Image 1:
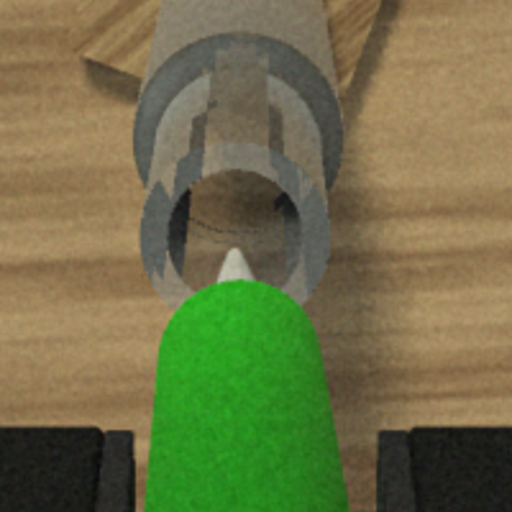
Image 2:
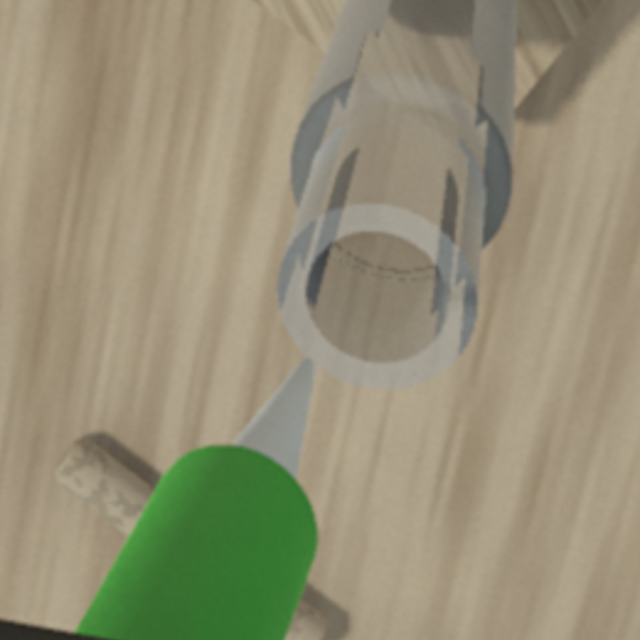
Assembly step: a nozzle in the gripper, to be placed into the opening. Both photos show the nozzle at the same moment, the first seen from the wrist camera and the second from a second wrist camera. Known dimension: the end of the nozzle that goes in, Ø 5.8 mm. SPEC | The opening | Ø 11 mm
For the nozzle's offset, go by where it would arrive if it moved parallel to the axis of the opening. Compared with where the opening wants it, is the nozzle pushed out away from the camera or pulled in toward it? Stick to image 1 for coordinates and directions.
Pulled in
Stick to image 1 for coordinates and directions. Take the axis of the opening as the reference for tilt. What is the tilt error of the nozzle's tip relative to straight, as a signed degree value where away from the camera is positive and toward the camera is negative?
+5.0°
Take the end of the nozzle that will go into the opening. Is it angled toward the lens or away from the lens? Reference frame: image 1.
Away from the lens
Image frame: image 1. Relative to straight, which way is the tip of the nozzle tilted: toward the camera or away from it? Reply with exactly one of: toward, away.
away
